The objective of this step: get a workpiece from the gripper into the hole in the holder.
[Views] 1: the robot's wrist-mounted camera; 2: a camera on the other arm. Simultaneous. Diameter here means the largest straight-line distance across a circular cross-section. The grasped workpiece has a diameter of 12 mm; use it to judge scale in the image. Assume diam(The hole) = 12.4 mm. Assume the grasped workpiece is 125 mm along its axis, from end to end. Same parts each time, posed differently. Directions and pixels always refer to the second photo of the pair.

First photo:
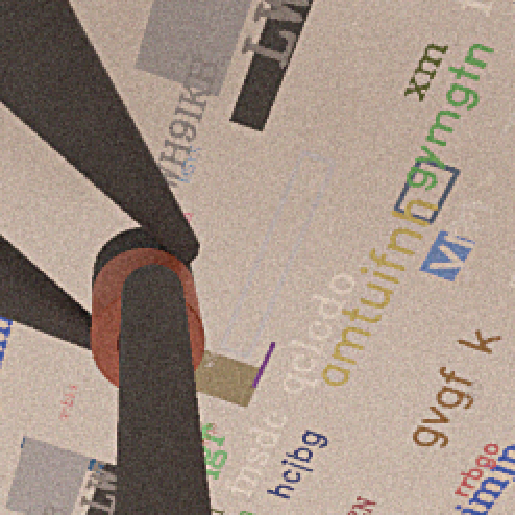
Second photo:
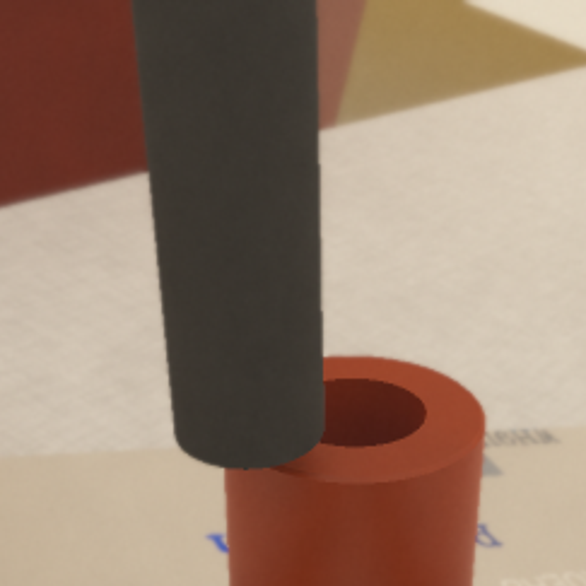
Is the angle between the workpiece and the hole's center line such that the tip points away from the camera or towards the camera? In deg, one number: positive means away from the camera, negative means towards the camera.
3
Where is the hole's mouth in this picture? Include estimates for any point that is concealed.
[353, 411]
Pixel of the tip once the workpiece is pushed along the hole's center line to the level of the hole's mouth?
[250, 454]

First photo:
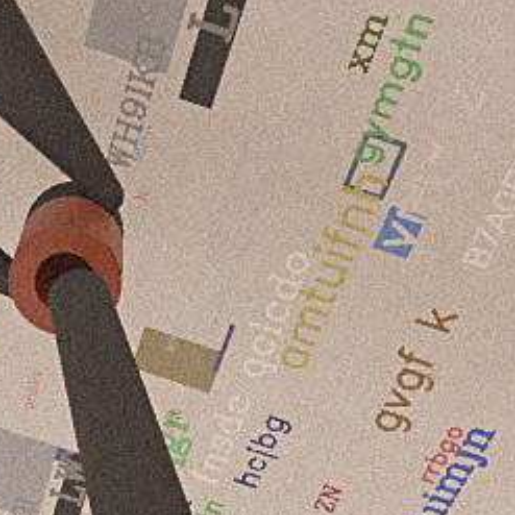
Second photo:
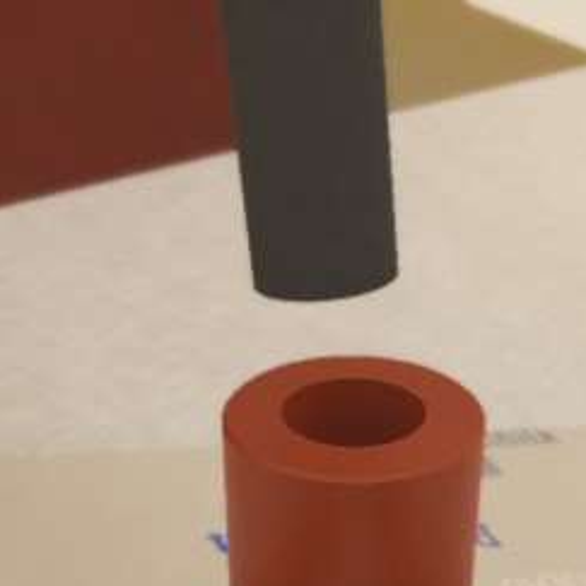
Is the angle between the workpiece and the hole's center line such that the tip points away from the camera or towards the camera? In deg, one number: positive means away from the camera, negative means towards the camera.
-5
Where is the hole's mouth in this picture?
[353, 411]
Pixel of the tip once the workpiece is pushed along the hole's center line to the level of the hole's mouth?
[325, 398]

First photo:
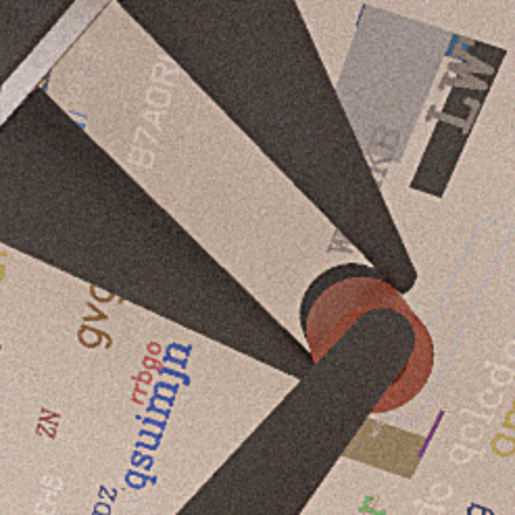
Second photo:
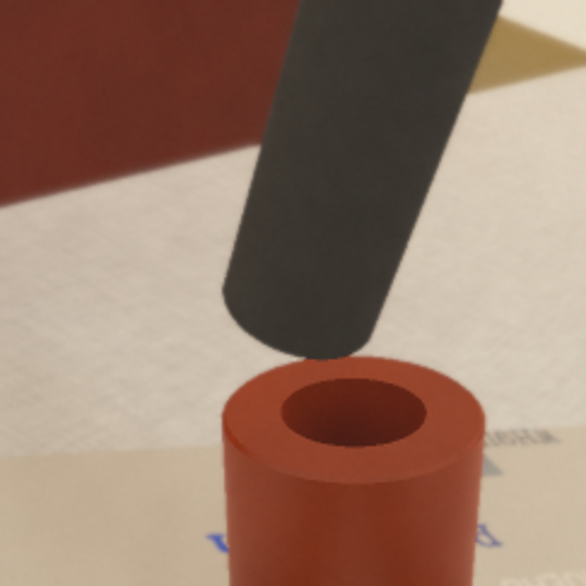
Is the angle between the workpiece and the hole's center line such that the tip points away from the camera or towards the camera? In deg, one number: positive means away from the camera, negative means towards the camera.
15
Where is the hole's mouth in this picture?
[353, 411]
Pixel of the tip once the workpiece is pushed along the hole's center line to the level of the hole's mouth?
[300, 448]

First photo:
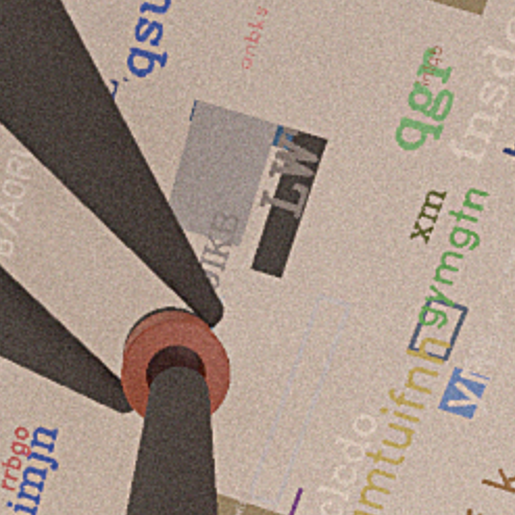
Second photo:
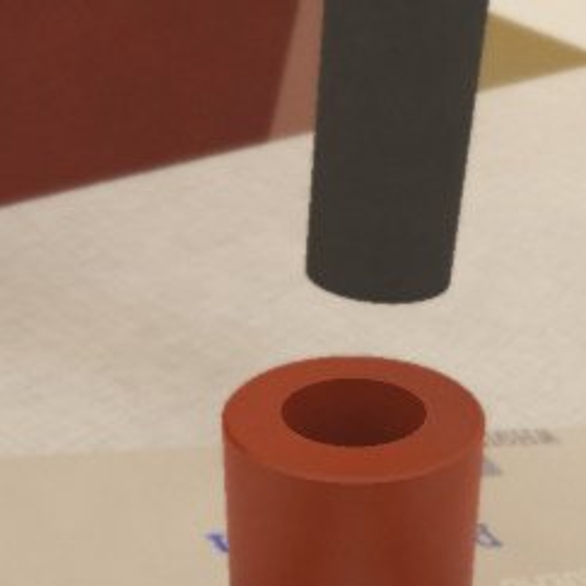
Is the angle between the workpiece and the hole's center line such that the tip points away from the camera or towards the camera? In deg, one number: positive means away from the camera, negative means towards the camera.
0
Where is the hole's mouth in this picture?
[353, 411]
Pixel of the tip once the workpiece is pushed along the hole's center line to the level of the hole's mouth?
[374, 399]
